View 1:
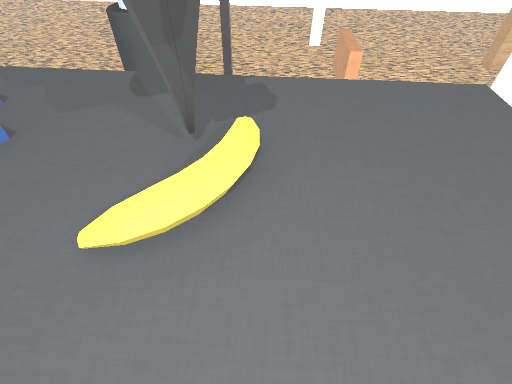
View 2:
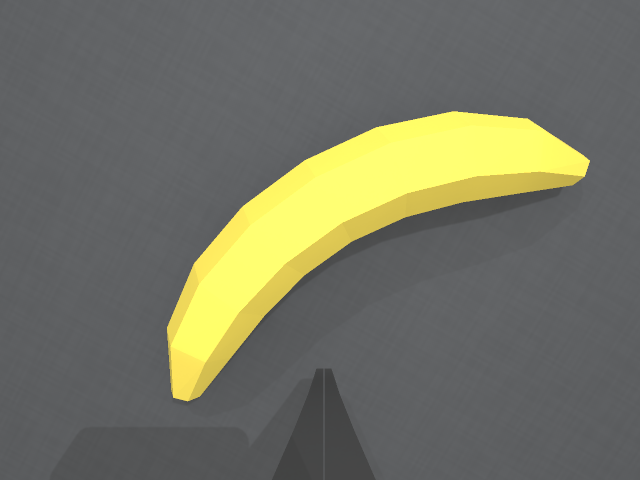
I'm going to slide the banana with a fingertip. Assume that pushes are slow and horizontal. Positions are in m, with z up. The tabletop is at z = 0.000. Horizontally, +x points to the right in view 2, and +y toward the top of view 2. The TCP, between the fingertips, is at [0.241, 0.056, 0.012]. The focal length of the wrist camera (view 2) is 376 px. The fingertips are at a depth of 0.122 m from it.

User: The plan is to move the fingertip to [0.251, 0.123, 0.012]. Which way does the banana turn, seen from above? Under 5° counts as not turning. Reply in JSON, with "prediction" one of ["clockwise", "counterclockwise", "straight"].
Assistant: {"prediction": "straight"}

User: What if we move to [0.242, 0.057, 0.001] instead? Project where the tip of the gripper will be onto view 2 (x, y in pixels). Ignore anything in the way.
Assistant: [327, 362]
